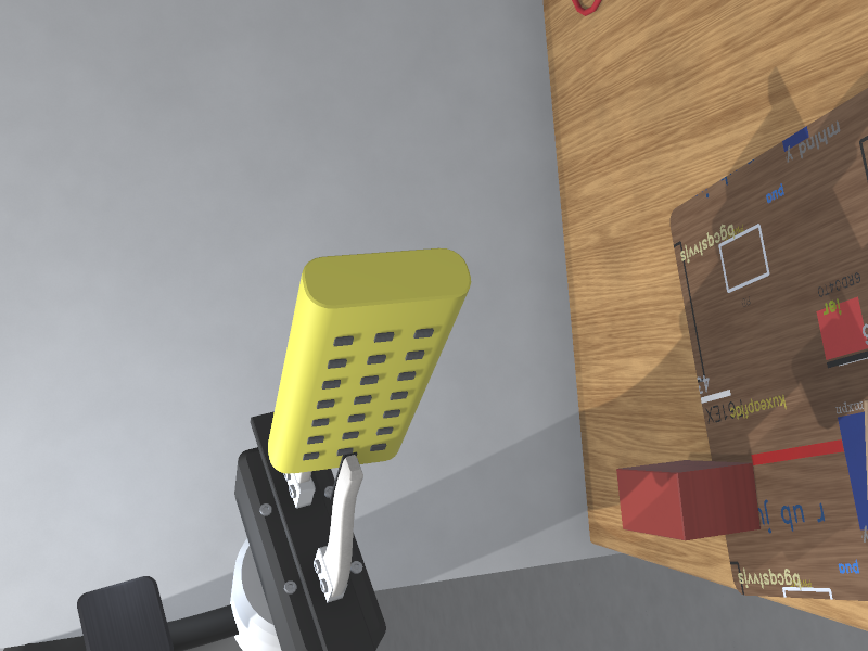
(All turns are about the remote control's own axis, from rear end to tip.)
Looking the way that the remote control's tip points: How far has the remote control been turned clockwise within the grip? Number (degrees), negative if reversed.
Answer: -7
